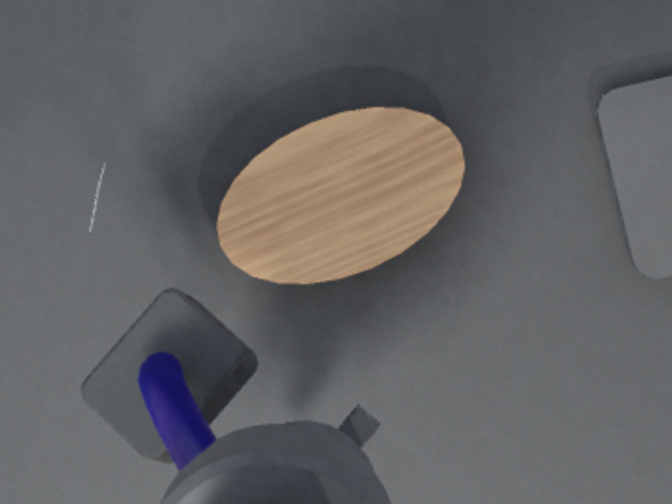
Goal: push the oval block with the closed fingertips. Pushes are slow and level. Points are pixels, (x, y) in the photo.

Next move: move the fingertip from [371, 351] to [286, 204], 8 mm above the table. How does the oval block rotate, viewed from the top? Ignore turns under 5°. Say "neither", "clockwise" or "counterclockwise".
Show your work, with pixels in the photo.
In the photo, it goes mostly up.
The center of mass is at [340, 195].
The push's line passes left of the center of mass.
Pushing up, left of the center of mass, turns it clockwise.
Answer: clockwise
